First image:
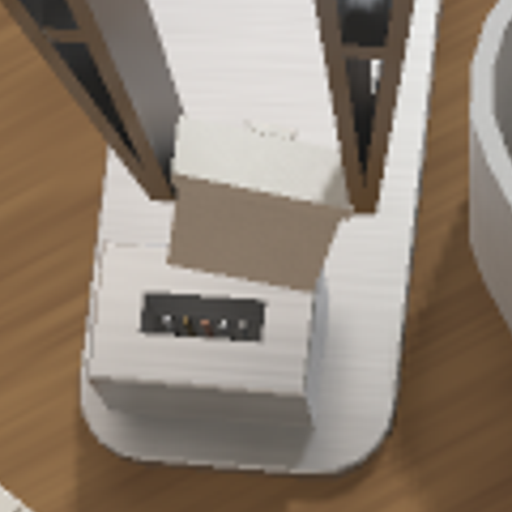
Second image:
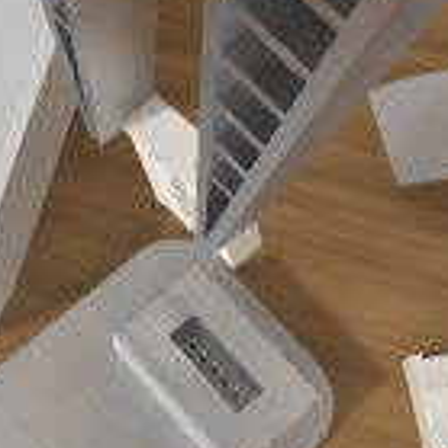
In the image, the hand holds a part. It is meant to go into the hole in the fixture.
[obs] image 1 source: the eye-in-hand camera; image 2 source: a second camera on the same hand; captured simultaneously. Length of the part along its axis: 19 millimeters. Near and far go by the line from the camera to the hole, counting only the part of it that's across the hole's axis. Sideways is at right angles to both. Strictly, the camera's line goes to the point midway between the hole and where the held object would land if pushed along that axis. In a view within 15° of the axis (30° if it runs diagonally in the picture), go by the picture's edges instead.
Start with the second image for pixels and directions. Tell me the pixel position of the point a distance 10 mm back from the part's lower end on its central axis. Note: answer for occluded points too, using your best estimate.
[195, 183]
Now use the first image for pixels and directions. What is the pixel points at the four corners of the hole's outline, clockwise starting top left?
[144, 291], [266, 300], [261, 342], [139, 333]
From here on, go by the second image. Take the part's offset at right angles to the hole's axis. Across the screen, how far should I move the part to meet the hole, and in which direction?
2.3 mm to the right
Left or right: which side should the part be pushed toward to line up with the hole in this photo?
right
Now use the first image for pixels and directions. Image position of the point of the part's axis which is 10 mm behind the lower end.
[255, 210]
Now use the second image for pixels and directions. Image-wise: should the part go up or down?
Down
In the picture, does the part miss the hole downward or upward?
It misses upward in the picture.
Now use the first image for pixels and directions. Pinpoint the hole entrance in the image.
[202, 316]
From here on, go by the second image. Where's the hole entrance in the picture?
[215, 362]
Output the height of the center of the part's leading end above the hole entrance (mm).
31.8
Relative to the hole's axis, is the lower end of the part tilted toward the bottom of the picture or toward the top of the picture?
Down
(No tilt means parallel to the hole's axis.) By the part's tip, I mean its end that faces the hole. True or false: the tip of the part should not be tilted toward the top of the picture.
False
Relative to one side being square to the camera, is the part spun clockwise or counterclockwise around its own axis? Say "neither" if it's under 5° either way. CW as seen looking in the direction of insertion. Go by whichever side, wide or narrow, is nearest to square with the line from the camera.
Counterclockwise
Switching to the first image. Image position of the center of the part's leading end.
[242, 257]
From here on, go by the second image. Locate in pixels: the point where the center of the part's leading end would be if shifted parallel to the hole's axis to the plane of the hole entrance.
[199, 285]
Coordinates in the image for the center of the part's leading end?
[208, 221]
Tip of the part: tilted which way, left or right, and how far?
12° to the right
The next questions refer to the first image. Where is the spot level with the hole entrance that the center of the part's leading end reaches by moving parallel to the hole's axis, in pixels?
[280, 371]
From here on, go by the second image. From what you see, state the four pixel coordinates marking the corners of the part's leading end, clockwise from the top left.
[157, 198], [184, 175], [262, 245], [234, 270]
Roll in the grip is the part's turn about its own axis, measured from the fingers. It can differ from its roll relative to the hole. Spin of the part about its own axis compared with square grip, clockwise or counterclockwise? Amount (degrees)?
0°
